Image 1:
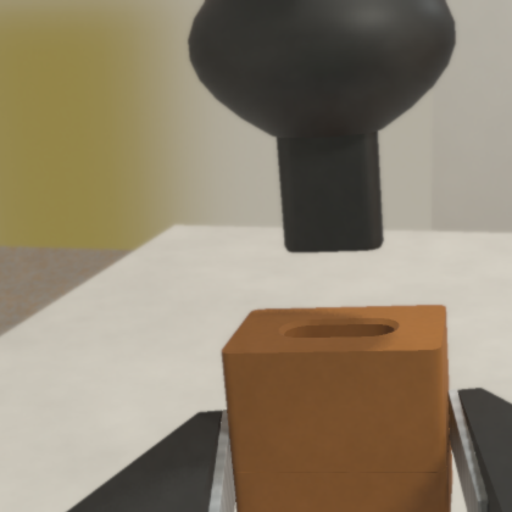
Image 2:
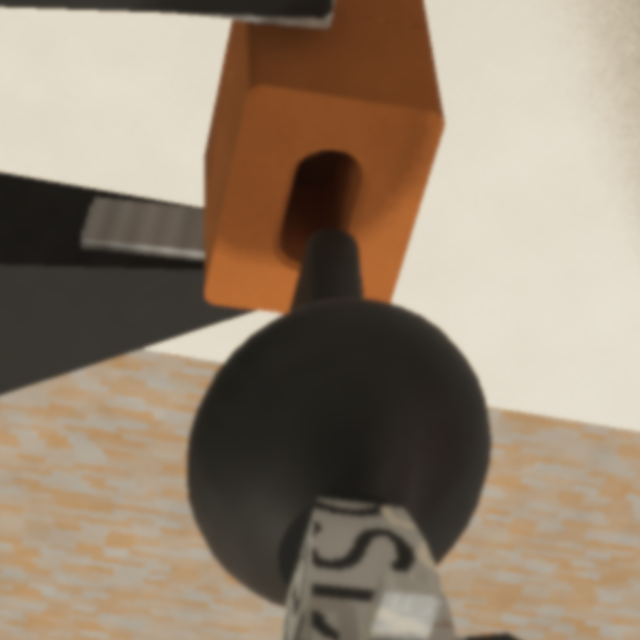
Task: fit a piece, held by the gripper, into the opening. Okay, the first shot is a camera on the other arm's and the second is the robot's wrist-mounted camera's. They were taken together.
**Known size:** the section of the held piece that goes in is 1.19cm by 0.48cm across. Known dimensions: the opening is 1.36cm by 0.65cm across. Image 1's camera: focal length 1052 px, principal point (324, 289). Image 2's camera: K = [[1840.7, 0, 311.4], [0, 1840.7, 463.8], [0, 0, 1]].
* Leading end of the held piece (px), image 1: (334, 247)
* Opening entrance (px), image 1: (338, 327)
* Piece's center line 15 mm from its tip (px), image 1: (326, 122)
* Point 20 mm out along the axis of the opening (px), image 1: (327, 165)
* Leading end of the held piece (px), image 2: (322, 278)
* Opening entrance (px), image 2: (320, 212)
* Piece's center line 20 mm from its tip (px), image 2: (334, 426)
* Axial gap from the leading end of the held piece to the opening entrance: 10.1 mm
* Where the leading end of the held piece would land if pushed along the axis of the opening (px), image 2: (317, 213)
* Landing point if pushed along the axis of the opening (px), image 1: (339, 328)
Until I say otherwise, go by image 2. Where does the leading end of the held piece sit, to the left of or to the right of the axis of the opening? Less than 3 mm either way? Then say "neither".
neither
